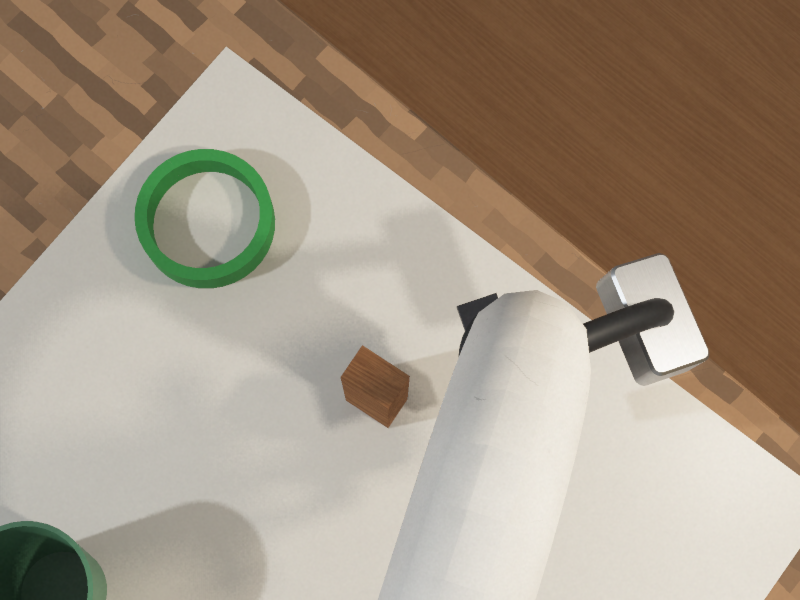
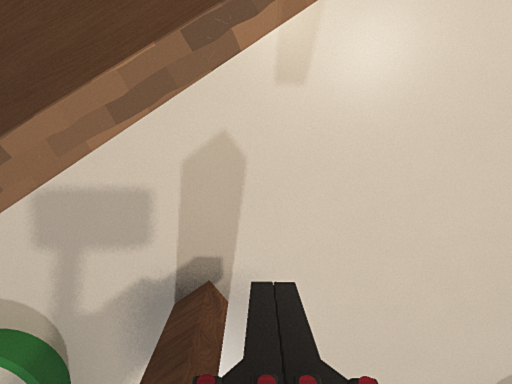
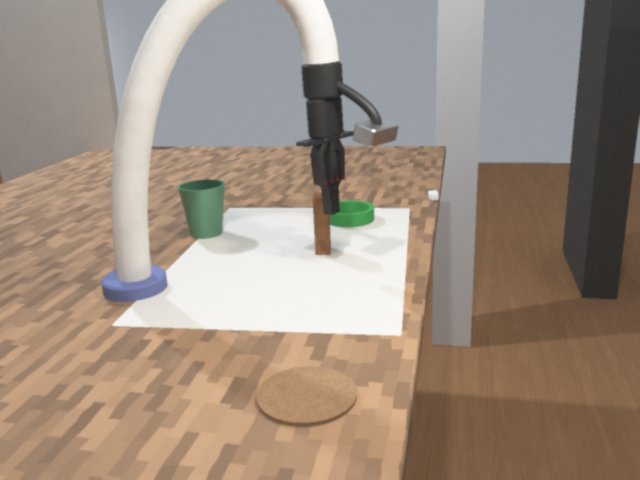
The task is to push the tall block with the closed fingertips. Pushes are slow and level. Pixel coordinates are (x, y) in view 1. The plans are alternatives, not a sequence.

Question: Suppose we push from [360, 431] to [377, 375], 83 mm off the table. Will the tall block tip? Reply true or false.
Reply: true

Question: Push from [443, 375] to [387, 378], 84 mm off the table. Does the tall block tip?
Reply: Yes
